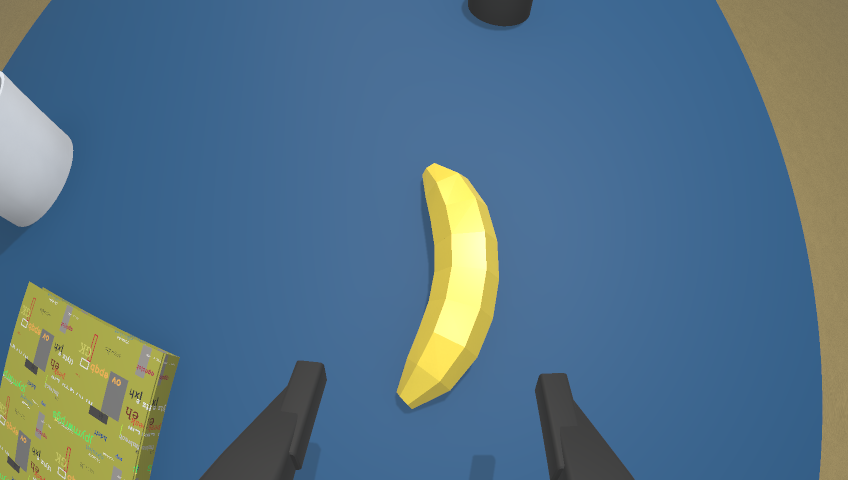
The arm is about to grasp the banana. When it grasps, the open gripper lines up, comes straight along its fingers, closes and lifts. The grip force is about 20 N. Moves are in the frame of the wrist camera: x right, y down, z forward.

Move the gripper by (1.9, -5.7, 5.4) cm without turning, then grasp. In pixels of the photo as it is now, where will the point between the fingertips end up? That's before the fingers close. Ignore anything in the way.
(473, 209)

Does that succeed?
No.

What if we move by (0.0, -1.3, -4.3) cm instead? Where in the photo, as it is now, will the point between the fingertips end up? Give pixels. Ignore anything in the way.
(434, 386)

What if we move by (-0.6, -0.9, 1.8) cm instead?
(413, 340)

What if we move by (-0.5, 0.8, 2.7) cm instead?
(417, 375)

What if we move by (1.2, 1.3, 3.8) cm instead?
(460, 379)
